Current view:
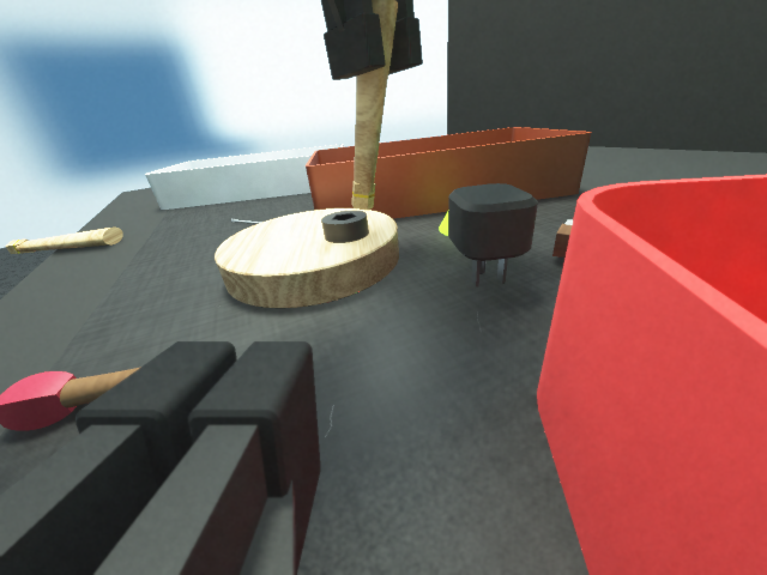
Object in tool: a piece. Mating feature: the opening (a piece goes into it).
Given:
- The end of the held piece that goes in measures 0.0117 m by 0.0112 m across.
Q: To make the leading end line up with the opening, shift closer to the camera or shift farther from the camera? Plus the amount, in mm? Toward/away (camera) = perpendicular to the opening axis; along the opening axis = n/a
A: Hard to tell from this view: somewhere between 3.0 mm closer and 7.0 mm farther. I'd look again from closer, or from another side.
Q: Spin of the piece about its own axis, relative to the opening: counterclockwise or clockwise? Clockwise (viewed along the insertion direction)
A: Counterclockwise
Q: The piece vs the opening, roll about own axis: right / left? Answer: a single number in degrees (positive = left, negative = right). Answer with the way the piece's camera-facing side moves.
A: -23
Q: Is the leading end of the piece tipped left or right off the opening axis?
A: Left
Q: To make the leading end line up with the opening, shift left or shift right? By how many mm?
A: 10.2 mm left
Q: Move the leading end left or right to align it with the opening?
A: Left
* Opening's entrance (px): (344, 216)
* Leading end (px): (361, 207)
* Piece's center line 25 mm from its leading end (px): (365, 156)
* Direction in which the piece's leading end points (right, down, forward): [-0.11, 0.87, 0.48]
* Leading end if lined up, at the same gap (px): (342, 207)
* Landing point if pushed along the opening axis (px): (363, 216)
